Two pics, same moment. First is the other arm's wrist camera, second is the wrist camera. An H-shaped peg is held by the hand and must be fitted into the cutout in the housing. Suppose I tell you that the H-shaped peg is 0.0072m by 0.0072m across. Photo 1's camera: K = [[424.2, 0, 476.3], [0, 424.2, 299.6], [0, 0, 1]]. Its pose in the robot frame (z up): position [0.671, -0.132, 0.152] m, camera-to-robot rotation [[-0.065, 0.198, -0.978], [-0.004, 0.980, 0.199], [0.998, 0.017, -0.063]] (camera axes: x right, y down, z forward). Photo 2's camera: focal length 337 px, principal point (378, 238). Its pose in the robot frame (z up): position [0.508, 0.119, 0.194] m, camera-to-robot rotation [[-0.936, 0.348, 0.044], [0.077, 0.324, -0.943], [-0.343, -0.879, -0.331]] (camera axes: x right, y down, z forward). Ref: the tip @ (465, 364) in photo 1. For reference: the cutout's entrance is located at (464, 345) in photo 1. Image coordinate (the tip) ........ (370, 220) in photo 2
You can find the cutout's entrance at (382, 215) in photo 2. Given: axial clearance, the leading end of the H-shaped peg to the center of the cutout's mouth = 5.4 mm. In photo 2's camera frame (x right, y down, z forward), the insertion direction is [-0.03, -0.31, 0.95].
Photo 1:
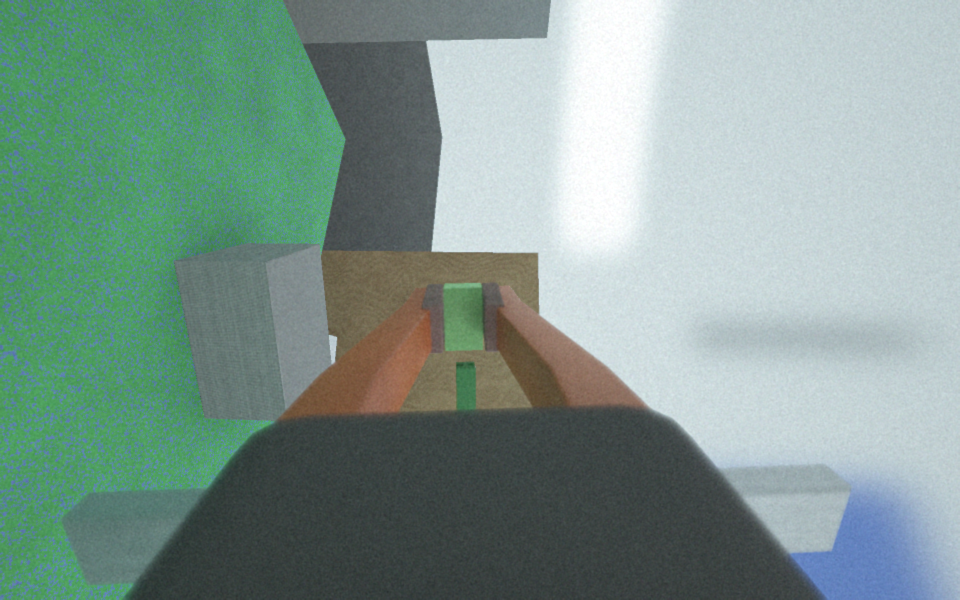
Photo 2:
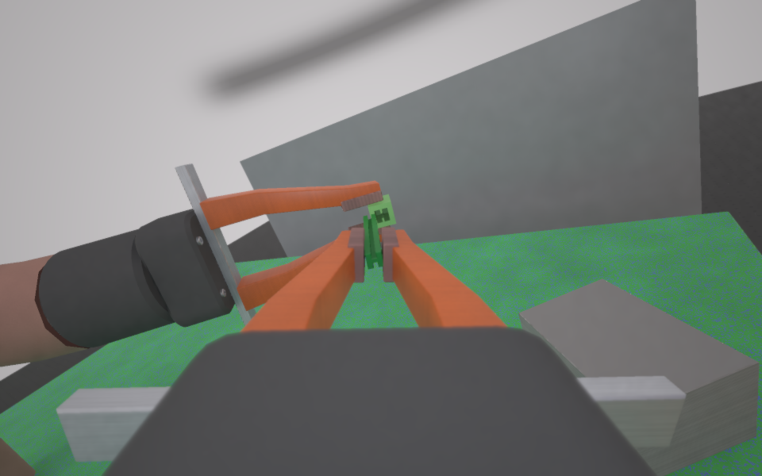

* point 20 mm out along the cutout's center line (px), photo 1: (465, 393)
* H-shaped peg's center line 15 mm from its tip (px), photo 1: (465, 401)
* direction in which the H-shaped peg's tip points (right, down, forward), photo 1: [0.00, -0.98, -0.18]
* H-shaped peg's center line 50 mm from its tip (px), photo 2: (373, 250)
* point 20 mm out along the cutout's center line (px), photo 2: (383, 224)
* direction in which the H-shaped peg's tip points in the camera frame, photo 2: [-0.05, -0.33, 0.94]
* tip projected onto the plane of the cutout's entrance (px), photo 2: (370, 218)
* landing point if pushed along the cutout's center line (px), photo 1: (465, 350)
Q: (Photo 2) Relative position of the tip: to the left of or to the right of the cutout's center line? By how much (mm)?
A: left, 7.4 mm
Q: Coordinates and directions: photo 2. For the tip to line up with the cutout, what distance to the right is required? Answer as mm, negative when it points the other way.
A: 7.4
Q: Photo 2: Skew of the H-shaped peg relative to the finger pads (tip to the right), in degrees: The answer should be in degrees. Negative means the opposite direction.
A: -2
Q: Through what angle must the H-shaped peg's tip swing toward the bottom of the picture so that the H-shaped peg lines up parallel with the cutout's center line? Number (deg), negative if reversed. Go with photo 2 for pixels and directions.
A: 1
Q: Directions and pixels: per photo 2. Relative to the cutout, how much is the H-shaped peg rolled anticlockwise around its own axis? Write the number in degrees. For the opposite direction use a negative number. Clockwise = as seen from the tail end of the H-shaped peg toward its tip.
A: -3
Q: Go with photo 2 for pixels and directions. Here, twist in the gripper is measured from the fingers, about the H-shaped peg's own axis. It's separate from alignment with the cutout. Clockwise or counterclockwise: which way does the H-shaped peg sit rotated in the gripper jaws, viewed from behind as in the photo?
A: Counterclockwise
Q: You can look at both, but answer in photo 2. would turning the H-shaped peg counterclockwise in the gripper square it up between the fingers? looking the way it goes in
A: no
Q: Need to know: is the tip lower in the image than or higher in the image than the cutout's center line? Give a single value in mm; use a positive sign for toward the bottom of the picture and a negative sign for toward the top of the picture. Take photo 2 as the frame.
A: 1.5
